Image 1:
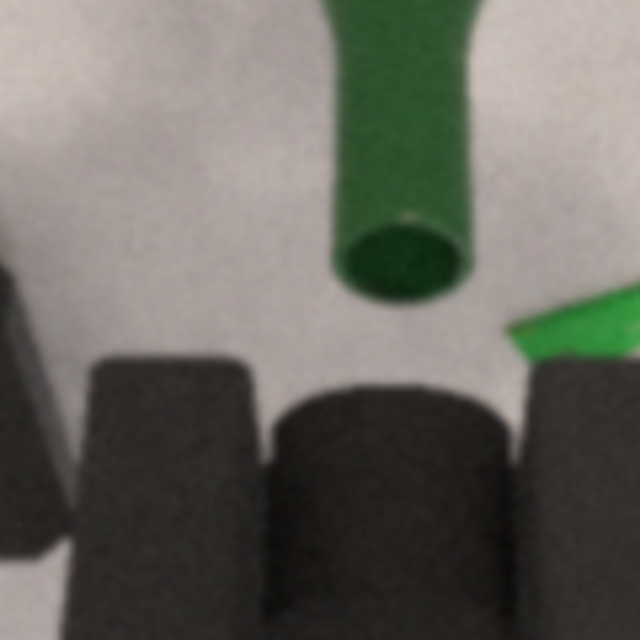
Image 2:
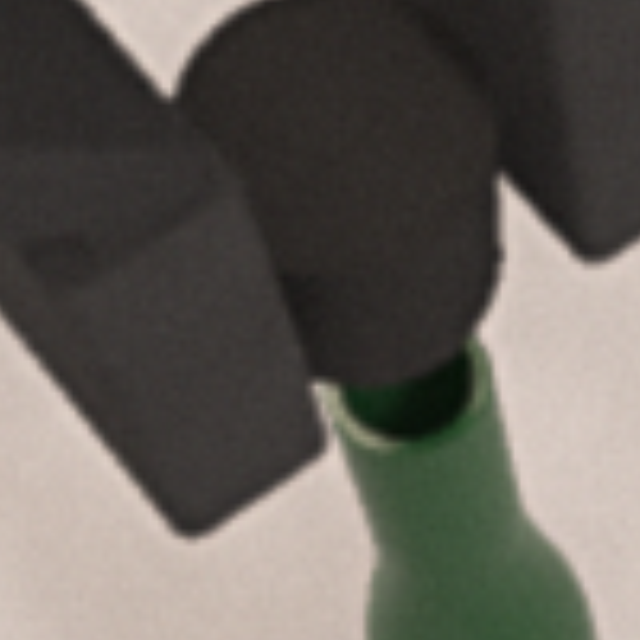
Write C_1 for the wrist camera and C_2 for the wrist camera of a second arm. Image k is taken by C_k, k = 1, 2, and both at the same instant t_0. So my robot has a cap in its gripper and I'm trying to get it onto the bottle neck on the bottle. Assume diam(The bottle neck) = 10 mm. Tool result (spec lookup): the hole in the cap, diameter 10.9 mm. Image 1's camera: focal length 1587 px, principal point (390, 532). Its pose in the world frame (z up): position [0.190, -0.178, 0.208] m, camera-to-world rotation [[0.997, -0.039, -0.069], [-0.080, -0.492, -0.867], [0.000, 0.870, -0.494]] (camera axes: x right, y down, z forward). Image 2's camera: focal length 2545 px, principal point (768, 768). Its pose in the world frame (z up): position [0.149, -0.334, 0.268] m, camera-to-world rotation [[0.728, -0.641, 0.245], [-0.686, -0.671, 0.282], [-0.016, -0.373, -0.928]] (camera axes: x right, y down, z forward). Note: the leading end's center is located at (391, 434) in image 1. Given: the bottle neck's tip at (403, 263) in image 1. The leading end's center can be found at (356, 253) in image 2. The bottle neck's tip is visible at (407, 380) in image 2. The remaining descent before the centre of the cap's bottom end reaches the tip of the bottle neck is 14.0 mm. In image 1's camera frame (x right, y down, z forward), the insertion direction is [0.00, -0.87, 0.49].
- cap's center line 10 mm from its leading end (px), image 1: (390, 582)
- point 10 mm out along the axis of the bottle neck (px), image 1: (403, 383)
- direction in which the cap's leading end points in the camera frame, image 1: [0.01, -0.94, 0.35]
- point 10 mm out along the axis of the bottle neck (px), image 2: (380, 286)
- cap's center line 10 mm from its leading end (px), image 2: (339, 162)
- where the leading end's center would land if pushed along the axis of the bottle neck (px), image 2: (395, 387)
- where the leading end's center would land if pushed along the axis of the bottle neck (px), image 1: (391, 263)

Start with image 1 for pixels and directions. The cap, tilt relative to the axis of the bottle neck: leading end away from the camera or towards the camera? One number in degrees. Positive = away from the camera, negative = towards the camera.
-9

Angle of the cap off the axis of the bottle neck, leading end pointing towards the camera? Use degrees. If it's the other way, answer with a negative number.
9

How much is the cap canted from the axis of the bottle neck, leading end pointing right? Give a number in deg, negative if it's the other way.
0
